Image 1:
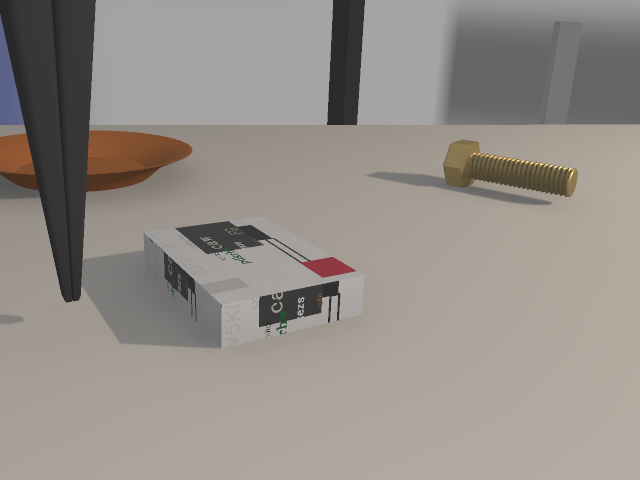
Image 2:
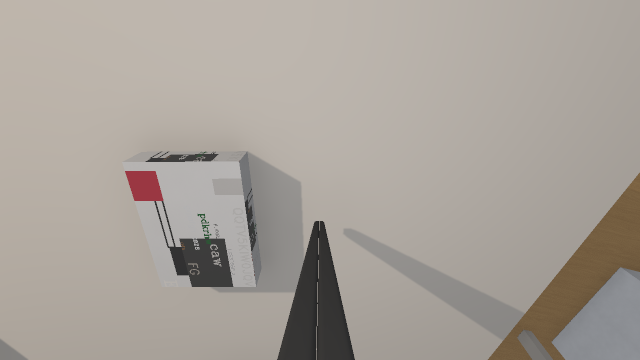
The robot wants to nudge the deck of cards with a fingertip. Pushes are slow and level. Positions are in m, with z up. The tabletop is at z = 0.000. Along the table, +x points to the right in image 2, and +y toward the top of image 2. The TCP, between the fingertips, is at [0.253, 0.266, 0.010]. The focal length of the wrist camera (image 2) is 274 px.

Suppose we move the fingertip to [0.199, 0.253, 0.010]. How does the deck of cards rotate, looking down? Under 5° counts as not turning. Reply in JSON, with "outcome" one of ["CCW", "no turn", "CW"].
{"outcome": "CW"}
